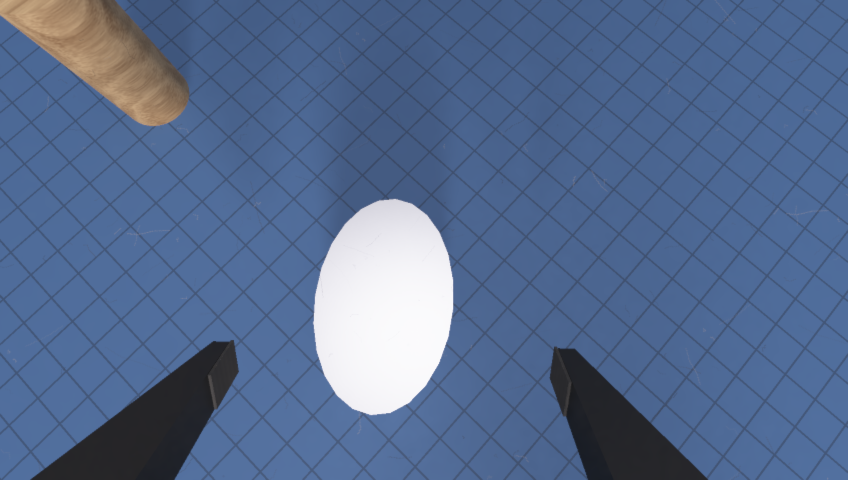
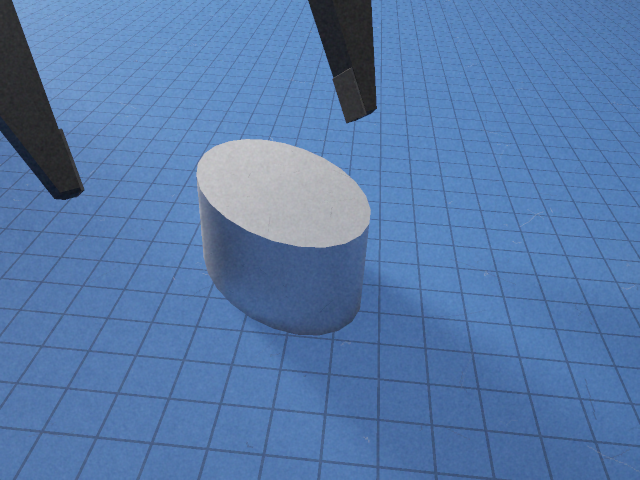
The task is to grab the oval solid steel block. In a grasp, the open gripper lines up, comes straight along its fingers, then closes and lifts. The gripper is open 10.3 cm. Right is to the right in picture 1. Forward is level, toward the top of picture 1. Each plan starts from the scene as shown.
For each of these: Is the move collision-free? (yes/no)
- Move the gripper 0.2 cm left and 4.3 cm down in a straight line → no
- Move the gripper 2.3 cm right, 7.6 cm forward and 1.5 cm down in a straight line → yes
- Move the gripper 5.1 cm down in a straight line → no
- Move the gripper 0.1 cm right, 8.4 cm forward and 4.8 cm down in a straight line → no
